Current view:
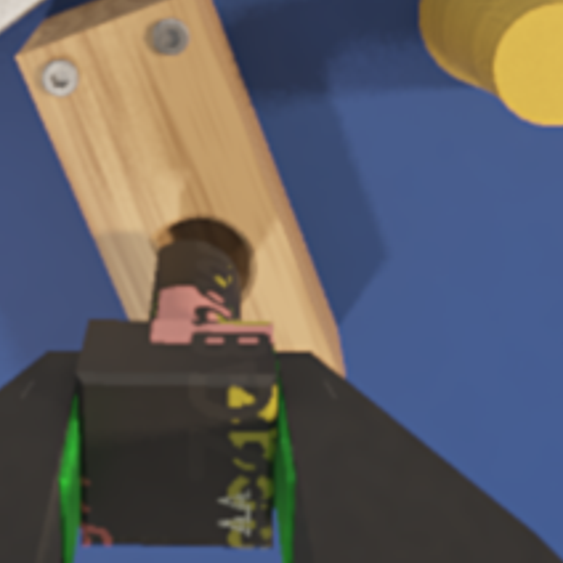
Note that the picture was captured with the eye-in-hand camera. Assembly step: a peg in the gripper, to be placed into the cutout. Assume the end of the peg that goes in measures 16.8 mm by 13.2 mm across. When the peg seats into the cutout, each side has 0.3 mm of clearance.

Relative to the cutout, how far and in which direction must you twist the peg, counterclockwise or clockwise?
Twist it 21° counterclockwise.
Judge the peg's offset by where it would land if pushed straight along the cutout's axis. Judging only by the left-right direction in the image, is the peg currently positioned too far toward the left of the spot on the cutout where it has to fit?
Yes
